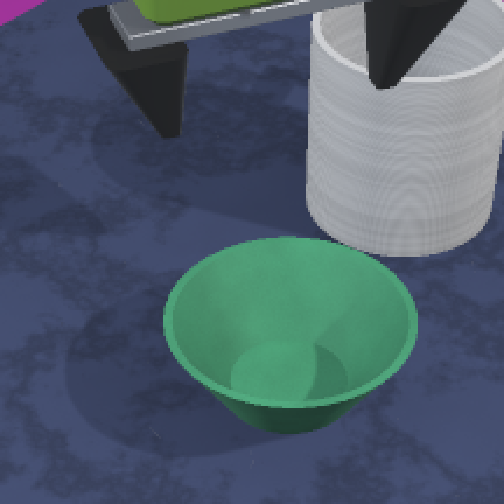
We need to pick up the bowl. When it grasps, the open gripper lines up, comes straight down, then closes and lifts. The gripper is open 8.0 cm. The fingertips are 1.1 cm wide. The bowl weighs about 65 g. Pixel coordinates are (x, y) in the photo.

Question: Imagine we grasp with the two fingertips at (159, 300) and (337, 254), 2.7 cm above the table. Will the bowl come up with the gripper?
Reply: No.
